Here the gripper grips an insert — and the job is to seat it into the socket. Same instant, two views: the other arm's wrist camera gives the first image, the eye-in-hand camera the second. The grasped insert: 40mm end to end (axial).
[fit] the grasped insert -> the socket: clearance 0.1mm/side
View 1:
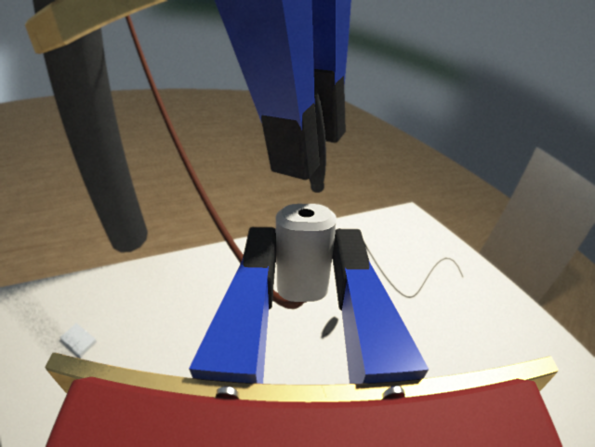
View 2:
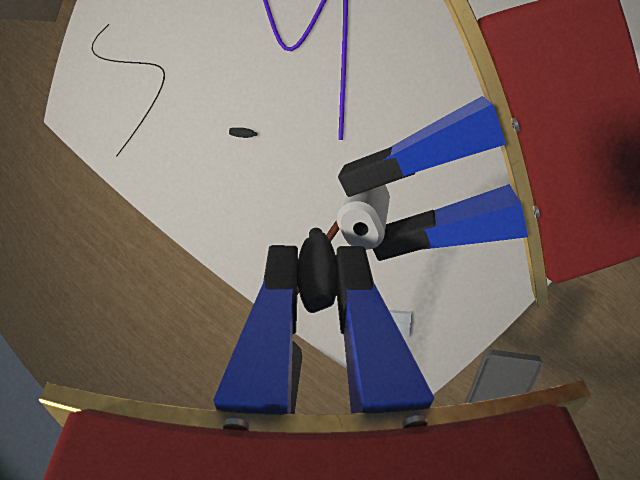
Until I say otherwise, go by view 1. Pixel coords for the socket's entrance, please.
(306, 212)
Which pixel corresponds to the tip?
(317, 189)
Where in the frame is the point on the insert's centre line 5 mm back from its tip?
(316, 178)
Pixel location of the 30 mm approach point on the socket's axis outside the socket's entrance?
(310, 127)
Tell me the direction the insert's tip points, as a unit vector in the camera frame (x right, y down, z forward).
[0.11, 0.68, 0.72]
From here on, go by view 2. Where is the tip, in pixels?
(315, 232)
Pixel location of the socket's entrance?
(360, 229)
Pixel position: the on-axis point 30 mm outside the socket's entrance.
(346, 276)
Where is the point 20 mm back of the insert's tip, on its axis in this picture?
(317, 262)
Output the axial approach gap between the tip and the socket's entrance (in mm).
1 mm
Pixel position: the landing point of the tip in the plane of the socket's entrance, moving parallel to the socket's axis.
(316, 231)
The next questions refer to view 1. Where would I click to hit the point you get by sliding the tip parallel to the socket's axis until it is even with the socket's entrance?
(317, 190)
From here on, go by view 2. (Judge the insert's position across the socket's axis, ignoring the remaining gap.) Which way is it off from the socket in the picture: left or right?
Left
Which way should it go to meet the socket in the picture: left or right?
Right
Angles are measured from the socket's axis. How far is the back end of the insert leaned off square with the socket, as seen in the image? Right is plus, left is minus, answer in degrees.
15°
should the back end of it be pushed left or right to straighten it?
left
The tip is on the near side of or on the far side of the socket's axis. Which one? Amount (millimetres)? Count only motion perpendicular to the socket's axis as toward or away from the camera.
far side, 8 mm
